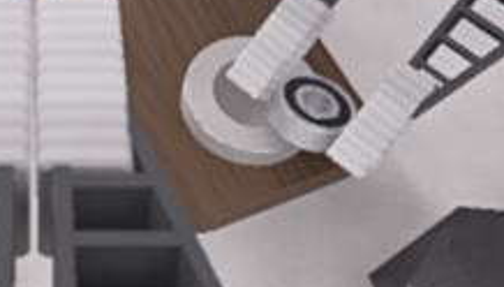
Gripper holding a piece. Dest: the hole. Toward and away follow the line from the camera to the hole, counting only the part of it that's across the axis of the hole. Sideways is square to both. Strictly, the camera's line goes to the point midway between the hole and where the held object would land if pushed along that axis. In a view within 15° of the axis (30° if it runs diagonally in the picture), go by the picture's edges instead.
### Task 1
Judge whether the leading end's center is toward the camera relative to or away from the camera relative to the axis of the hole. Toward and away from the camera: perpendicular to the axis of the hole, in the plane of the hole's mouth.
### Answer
toward
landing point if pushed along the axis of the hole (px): (301, 131)
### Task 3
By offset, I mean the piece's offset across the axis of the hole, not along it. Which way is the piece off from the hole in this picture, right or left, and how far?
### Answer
Right, 15 mm
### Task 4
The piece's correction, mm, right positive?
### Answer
-15 mm
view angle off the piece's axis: 53 deg
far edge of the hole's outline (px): (267, 61)
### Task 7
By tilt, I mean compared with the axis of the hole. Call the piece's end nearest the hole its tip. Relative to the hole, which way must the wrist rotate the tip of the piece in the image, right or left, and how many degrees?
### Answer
Right, 5 degrees
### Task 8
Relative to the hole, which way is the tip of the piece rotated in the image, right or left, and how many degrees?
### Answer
Left, 5 degrees
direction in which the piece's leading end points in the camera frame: [-0.23, 0.71, 0.67]
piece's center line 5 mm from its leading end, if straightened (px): (311, 110)
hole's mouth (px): (253, 92)
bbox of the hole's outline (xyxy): [212, 57, 294, 127]
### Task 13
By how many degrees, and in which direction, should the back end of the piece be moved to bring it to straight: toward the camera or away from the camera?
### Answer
18°, toward the camera
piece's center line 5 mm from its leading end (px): (314, 106)
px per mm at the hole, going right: 4.0
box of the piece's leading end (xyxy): [266, 90, 346, 152]
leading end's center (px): (306, 120)
